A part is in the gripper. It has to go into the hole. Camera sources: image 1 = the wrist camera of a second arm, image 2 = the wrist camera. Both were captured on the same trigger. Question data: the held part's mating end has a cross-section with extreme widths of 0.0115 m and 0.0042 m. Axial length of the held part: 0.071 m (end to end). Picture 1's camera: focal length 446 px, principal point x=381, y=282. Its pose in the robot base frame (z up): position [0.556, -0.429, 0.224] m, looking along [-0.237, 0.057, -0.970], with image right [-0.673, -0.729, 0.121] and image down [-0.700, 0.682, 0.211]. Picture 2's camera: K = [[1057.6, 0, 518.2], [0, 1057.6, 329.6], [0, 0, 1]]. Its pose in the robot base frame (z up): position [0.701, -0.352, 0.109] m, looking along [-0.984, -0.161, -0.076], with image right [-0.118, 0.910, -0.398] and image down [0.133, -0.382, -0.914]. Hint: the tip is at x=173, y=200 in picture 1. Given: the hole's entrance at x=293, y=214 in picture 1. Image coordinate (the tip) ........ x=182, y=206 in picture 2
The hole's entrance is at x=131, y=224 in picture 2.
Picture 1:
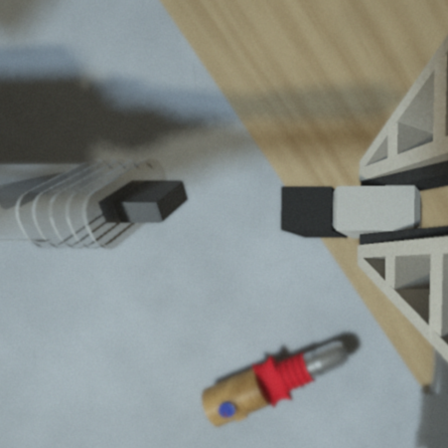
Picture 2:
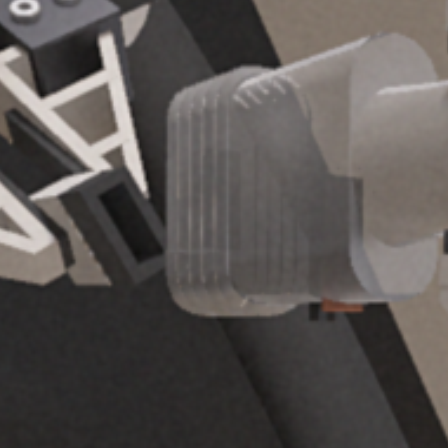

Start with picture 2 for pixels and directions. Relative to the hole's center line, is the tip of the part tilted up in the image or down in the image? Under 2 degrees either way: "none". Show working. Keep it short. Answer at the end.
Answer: Tip at x=182, y=206
50 mm back along its center line: x=419, y=163
If it were straight, that would be at x=424, y=176
The difference has a component of 13.3 px up in the image
At about 11.35 px/mm, that's 13.3 / 11.35 = 1.2 mm
Its rear end leans asin(1.2 / 50) = 1° that way, so its tip points down in the image
Final answer: none

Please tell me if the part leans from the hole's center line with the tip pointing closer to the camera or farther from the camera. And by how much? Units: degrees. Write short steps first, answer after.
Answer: Tip at x=182, y=206
50 mm back along its center line: x=419, y=163
If it were straight, that would be at x=424, y=176
The difference has a component of 3.5 px closer to the camera
At about 8.94 px/mm, that's 3.5 / 8.94 = 0.4 mm
Its rear end leans asin(0.4 / 50) = 0° that way
Final answer: 0 degrees

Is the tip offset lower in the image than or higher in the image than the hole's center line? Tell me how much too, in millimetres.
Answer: higher, 1.6 mm

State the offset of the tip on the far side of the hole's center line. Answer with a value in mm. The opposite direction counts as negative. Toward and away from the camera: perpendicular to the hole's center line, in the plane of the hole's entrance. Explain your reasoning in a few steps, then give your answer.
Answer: Picture 2: tip at x=182, y=206, hole at x=131, y=224
Picture 1: tip at x=173, y=200, hole at x=293, y=214
Let g be the gap along the axis, d the offset away from picture 2's camera, and s the offset downward in picture 2
s ≈ -1.6 mm
In picture 2 it looks 6.2 mm out along the axis: 0.38 g + 0.93 d + 0.01 s = 6.2
In picture 1 it looks 23.5 mm out along the axis: 0.95 g - 0.07 d - 0.3 s = 23.5
Solving: g = 24.0 mm, d = -3.1 mm
Final answer: -3.1

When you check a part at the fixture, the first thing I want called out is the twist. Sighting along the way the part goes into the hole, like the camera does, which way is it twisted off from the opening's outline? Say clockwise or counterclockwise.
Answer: clockwise
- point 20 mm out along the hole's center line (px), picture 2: x=193, y=218
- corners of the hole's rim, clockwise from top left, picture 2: x=96, y=195, x=123, y=181, x=165, y=252, x=140, y=268
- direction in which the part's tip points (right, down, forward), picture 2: [-0.66, -0.01, 0.75]
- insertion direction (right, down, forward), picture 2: [-0.67, -0.03, 0.74]
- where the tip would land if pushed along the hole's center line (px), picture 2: x=108, y=216
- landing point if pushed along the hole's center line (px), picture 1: x=289, y=200
